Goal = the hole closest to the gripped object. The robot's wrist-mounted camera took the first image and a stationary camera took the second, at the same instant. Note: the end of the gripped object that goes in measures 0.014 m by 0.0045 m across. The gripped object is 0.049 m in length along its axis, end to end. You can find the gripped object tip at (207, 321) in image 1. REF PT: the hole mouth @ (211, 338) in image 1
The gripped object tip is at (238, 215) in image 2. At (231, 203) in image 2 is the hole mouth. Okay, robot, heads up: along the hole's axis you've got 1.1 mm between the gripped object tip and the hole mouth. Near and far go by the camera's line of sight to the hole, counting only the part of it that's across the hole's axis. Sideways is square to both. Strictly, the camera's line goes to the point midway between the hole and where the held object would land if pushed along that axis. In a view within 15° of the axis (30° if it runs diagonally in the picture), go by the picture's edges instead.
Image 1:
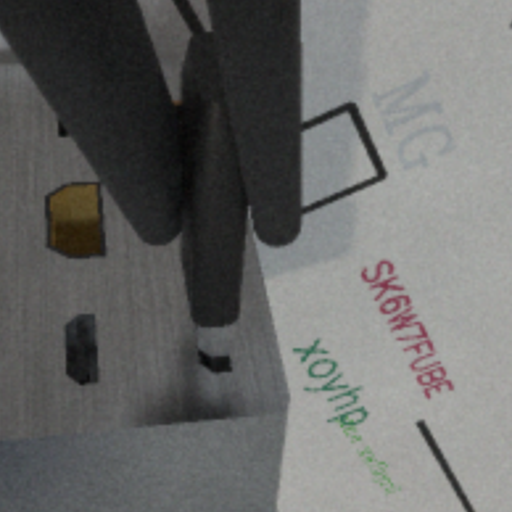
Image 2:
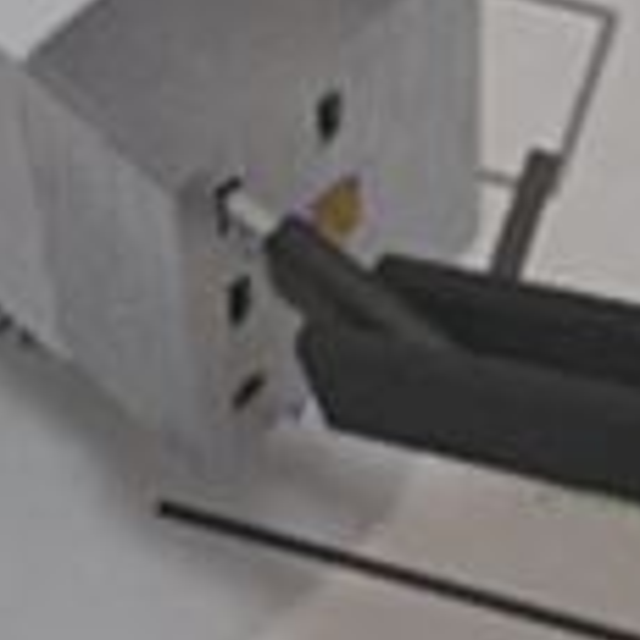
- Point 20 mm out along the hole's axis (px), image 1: (214, 242)
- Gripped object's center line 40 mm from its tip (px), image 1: (215, 124)
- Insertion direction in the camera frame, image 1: [-0.08, 0.69, 0.72]
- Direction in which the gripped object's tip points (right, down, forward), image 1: [-0.09, 0.63, 0.77]
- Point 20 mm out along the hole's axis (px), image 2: (331, 290)
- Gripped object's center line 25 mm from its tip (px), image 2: (363, 316)
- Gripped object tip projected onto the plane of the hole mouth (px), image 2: (233, 210)
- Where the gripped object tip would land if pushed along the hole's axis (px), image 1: (207, 326)
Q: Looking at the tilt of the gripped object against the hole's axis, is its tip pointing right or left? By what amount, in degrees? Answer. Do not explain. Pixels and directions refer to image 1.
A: 0°
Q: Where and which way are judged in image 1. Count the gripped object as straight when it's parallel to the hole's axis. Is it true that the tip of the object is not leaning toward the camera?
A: Yes
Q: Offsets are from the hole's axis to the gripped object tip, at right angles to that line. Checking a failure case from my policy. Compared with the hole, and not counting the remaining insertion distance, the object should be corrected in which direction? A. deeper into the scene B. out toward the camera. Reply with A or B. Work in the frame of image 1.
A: B
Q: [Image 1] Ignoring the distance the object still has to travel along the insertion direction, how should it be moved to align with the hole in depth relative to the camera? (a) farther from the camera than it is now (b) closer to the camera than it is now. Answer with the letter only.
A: b
